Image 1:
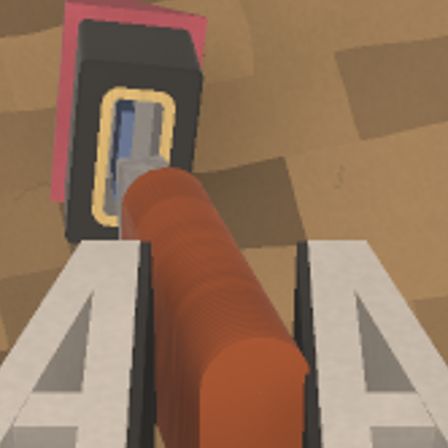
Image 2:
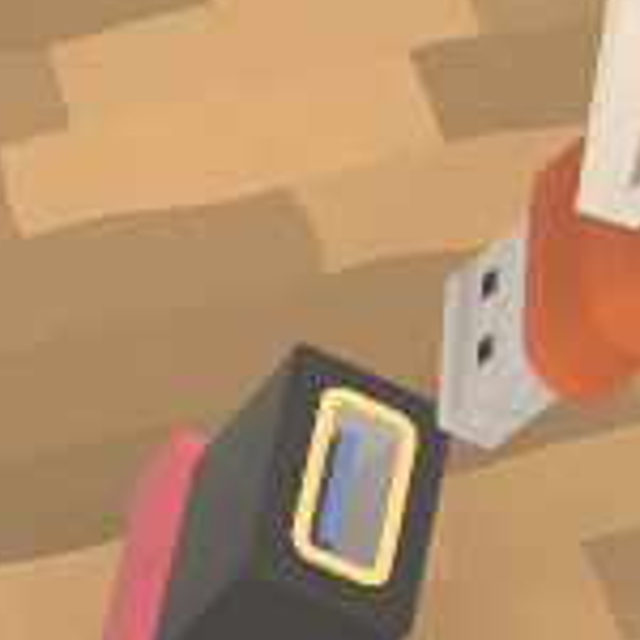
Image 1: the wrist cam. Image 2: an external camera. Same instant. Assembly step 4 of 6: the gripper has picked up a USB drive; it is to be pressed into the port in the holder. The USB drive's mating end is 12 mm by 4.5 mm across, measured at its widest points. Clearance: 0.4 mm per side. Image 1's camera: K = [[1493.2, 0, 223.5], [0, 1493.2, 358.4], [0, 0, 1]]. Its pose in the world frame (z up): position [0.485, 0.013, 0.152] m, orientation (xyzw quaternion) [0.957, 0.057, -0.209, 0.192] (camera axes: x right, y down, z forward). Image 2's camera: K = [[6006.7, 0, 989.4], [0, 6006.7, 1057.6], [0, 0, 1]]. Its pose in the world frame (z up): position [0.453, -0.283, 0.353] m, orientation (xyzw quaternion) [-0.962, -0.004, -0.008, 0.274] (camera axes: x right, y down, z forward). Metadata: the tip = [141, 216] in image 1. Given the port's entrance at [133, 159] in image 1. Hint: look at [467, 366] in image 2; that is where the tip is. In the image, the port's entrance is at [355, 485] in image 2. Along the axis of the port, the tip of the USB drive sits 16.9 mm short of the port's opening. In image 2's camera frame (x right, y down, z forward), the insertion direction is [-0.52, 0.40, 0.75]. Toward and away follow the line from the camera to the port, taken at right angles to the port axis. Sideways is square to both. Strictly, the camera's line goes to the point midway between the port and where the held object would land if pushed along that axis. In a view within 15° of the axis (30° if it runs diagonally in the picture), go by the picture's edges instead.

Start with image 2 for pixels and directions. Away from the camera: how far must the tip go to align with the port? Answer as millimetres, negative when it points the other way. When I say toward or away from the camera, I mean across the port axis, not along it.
-0.1
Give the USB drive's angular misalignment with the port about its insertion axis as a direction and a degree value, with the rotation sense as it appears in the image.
anticlockwise 7 deg
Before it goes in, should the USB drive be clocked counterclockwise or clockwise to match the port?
clockwise
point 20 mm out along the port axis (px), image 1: [141, 229]
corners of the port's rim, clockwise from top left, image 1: [113, 98], [164, 102], [151, 219], [102, 215]
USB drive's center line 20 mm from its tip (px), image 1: [181, 304]
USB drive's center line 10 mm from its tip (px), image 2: [552, 300]
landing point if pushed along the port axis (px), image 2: [356, 484]
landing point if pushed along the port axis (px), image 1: [133, 158]
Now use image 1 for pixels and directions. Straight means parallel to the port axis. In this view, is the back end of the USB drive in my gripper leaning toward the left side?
No
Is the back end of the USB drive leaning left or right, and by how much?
Right, 7°
